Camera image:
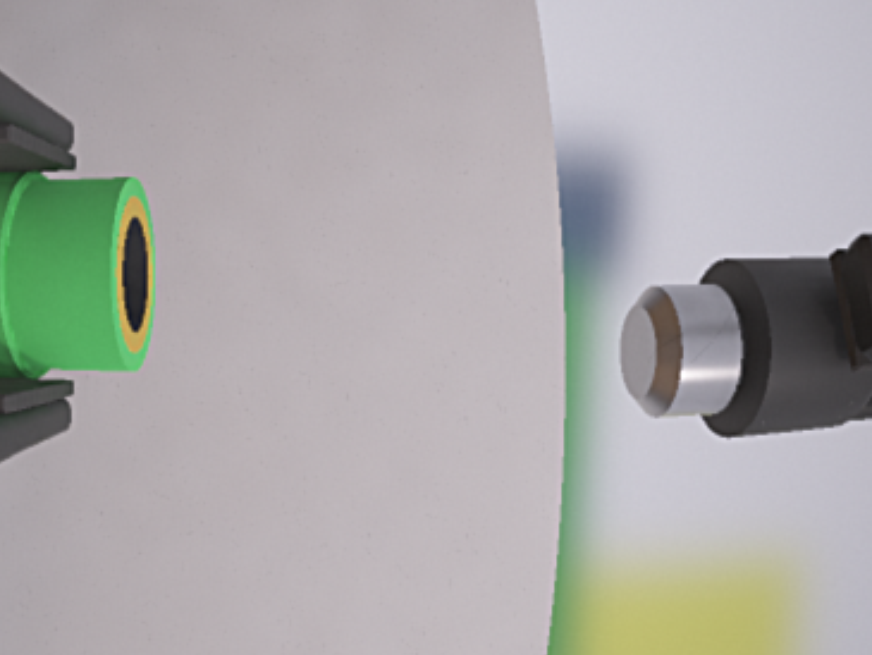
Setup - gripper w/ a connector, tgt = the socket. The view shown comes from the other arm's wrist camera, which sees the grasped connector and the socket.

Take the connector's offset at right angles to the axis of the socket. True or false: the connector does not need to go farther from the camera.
False
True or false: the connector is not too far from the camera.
True
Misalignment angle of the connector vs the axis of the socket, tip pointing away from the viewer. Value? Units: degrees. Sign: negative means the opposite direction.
-1
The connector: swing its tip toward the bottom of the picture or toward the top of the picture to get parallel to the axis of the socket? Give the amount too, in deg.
0°
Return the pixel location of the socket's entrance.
[136, 274]
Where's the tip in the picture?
[637, 352]
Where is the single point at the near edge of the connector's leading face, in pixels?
[656, 354]
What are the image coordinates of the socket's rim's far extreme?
[148, 277]
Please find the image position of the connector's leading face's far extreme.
[619, 350]
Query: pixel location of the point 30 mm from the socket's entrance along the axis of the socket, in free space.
[337, 273]
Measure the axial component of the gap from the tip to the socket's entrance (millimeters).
69.5 mm
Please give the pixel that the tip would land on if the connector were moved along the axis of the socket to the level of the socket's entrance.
[105, 355]
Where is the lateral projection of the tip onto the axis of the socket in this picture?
[593, 271]
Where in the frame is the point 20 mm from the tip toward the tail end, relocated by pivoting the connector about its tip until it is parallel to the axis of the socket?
[760, 347]
